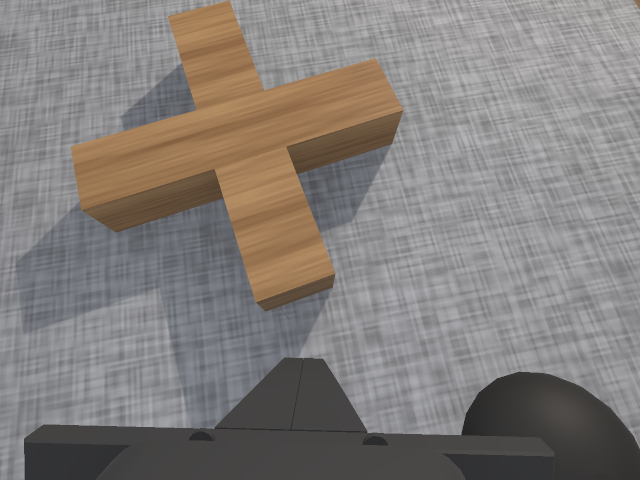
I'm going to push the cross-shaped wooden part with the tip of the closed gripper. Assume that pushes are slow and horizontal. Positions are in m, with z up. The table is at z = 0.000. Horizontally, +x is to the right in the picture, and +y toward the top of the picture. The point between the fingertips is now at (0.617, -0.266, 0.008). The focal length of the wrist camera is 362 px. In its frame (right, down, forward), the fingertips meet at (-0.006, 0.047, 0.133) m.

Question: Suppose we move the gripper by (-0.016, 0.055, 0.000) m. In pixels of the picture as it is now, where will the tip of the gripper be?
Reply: (266, 228)

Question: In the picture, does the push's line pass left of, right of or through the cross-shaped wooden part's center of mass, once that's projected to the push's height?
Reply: Through it

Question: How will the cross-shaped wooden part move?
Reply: It slides along with almost no turn.

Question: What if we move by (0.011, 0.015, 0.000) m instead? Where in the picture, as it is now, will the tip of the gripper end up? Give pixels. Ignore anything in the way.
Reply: (333, 326)

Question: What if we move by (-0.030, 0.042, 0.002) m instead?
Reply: (230, 257)
